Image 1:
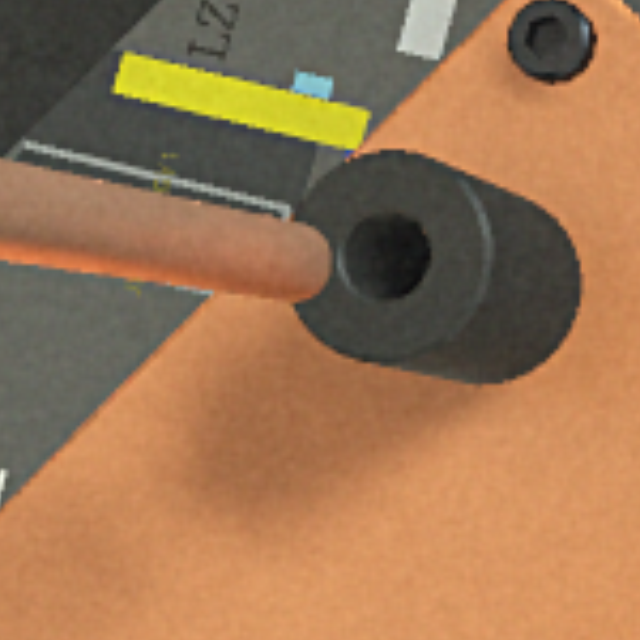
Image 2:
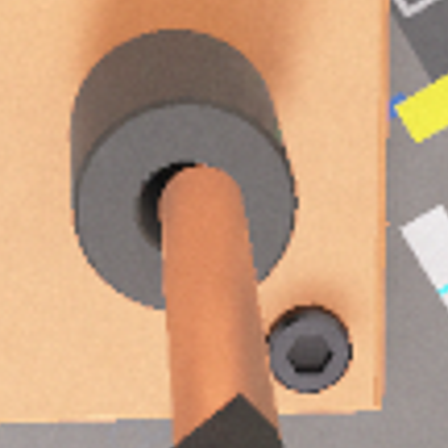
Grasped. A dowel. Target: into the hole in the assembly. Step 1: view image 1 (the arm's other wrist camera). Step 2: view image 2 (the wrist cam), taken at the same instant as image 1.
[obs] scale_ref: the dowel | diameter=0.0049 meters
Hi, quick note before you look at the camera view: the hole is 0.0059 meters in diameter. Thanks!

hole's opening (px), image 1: (384, 255)
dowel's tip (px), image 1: (293, 262)
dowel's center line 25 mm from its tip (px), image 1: (39, 216)
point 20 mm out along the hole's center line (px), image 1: (220, 203)
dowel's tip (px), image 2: (201, 206)
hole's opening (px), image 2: (185, 208)
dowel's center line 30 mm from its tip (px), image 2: (221, 388)
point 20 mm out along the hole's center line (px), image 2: (204, 330)
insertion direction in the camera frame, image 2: [-0.10, -0.31, 0.95]
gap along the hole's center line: 7.3 mm
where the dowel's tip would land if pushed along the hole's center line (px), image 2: (194, 167)
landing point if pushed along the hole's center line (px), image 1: (349, 278)
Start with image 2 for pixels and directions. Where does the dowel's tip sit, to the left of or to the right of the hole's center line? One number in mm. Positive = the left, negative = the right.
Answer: -1.0
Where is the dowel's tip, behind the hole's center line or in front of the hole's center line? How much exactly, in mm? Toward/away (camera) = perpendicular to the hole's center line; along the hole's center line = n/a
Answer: in front, 2.6 mm
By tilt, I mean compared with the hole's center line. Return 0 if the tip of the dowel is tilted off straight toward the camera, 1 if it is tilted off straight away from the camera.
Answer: 1
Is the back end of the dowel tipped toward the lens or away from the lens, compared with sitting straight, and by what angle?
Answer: Toward the lens, 2.8°
